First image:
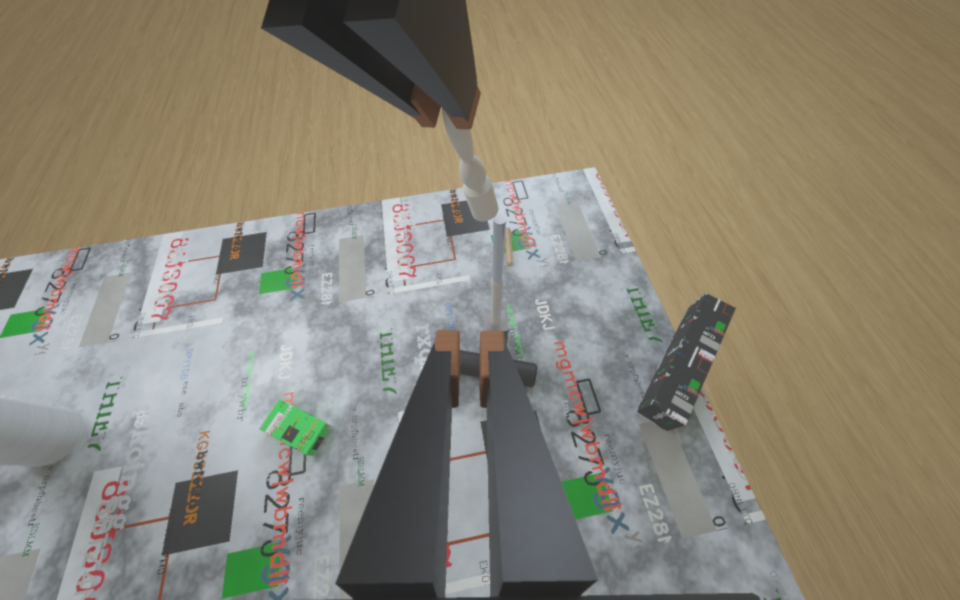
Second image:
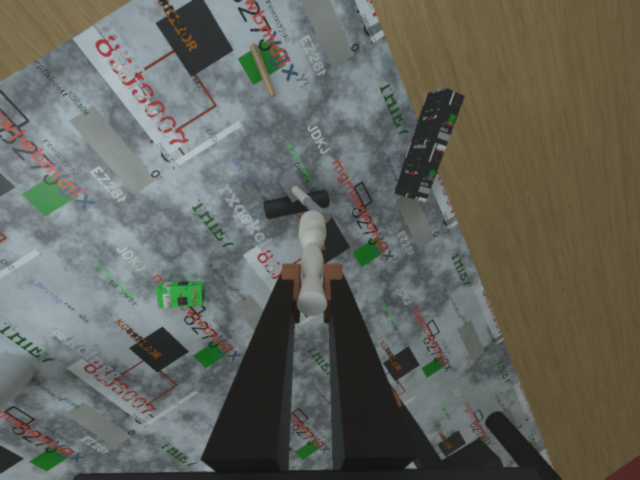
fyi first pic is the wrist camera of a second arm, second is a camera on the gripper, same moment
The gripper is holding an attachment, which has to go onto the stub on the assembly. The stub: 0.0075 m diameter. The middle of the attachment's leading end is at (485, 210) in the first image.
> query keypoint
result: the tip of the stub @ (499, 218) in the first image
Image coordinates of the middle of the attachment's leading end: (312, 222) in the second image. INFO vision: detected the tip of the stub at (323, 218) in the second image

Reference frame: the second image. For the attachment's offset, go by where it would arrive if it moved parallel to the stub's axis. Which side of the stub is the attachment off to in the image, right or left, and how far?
Left, 8.2 mm

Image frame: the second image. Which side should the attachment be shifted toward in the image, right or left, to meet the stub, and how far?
Right, 8.2 mm

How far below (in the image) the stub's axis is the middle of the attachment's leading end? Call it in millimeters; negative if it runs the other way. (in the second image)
1.0

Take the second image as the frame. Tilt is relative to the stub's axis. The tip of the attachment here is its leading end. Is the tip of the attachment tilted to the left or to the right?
The tip is tilted to the right.

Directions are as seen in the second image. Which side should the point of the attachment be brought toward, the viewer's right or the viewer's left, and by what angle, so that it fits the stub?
The viewer's left, 11°

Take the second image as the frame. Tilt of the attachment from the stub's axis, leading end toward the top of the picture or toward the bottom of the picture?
Up

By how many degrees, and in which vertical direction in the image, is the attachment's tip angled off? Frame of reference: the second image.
6° up
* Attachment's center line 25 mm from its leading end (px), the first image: (474, 177)
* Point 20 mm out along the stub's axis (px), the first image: (500, 192)
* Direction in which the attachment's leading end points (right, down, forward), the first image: [0.23, 0.43, 0.87]
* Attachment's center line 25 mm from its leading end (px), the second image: (312, 238)
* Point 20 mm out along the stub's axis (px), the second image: (331, 225)
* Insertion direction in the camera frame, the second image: [-0.21, -0.30, 0.93]
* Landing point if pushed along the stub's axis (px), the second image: (311, 220)
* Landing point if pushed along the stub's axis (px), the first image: (485, 216)
